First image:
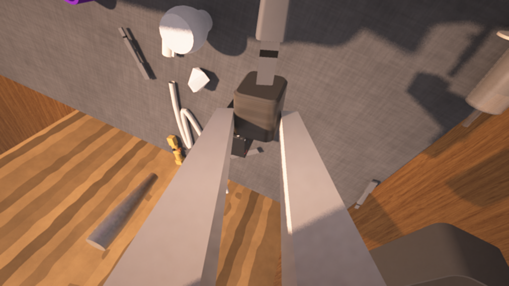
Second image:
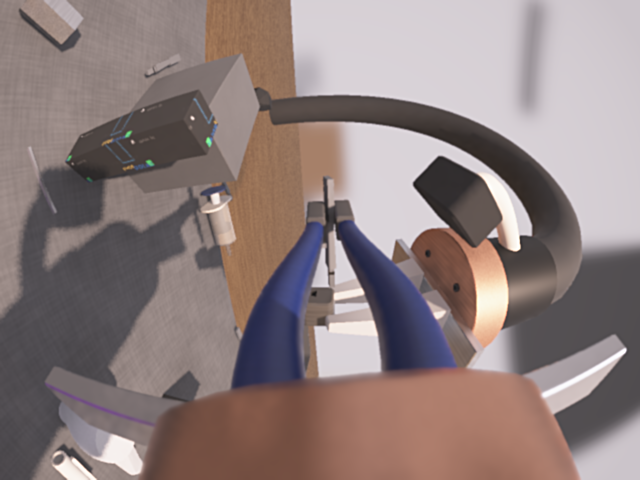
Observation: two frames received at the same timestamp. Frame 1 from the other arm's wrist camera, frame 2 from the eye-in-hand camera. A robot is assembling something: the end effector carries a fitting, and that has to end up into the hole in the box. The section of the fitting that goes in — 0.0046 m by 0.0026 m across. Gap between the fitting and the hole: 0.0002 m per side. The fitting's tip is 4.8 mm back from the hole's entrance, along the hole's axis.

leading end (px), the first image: [263, 82]
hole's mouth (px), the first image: [266, 82]
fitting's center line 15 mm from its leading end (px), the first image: [272, 25]
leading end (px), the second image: [331, 285]
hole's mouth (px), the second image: [313, 293]
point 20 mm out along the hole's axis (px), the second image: [311, 262]
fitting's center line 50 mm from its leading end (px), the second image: [328, 191]
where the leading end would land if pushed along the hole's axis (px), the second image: [331, 292]
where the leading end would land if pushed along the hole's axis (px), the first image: [262, 97]
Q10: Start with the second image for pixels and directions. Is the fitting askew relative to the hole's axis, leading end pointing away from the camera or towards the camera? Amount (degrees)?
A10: towards, 3 deg
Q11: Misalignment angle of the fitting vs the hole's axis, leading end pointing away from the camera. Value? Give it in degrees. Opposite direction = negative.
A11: -3
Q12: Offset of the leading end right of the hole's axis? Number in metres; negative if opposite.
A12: 0.0093
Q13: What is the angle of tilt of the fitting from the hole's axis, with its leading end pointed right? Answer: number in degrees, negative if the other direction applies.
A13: -1
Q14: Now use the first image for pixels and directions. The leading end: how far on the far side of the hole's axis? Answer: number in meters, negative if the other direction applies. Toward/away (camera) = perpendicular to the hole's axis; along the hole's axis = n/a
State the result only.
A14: -0.0093
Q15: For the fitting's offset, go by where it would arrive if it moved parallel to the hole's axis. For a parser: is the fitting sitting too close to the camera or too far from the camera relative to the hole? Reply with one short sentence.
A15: It is too close to the camera.
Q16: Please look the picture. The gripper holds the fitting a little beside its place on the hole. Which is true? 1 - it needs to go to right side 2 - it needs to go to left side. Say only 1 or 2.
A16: 1
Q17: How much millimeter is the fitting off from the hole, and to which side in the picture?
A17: 0.8 mm to the left
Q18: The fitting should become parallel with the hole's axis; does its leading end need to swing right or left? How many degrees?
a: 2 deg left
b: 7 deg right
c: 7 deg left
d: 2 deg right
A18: d
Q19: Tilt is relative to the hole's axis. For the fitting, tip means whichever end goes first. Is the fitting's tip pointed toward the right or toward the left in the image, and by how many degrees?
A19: Toward the left, 2°
